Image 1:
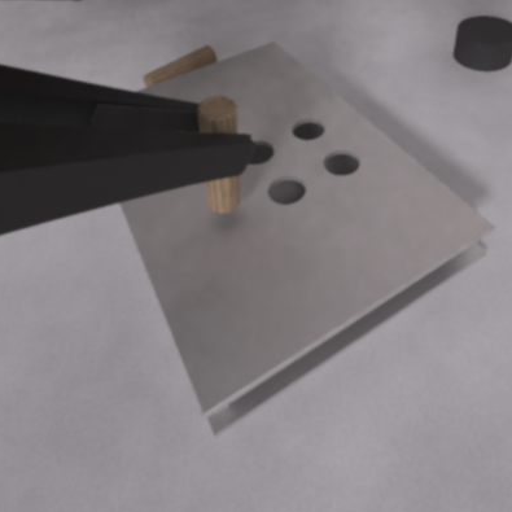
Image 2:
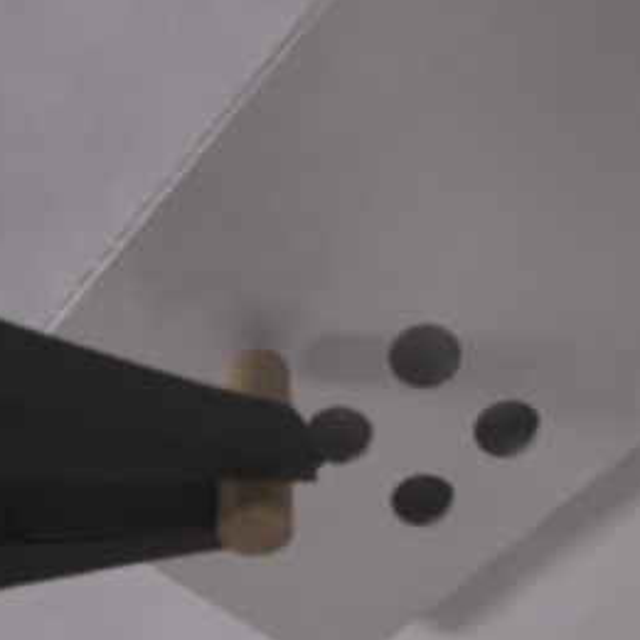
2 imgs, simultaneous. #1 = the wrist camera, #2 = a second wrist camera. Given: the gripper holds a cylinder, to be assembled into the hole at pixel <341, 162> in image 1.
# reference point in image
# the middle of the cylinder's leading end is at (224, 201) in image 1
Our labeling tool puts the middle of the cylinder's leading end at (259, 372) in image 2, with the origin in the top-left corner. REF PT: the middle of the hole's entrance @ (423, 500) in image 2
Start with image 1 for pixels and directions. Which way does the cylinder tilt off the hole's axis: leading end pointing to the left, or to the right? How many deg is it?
8 deg left

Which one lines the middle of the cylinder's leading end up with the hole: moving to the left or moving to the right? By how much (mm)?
35.0 mm right

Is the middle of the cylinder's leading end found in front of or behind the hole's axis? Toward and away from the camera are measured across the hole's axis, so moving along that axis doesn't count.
In front

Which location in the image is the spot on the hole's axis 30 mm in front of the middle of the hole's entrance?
(339, 81)

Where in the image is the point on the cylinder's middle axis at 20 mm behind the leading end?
(220, 147)

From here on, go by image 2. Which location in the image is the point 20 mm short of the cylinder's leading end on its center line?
(257, 462)

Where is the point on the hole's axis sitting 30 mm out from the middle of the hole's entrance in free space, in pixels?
(442, 626)

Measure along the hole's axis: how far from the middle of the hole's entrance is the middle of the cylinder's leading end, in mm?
4.6 mm

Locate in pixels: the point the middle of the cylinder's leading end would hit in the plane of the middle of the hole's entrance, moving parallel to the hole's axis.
(261, 358)

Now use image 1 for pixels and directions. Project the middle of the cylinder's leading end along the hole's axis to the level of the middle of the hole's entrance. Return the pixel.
(227, 212)
